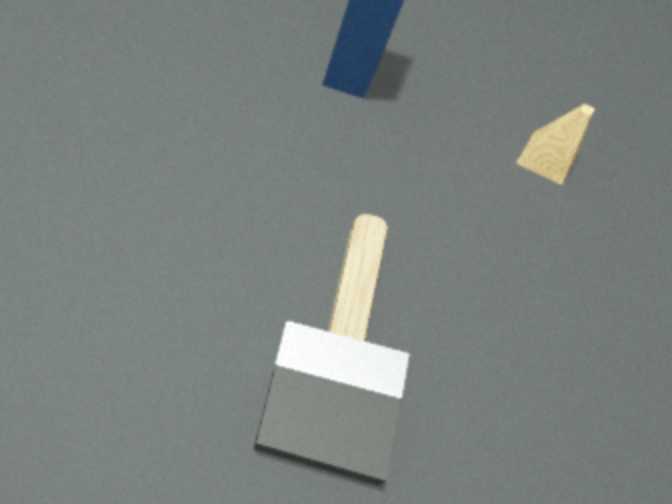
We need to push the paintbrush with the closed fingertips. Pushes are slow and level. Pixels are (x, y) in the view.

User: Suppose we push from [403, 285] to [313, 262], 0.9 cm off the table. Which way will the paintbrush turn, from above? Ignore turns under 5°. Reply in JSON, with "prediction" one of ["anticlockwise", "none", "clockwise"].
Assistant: {"prediction": "anticlockwise"}
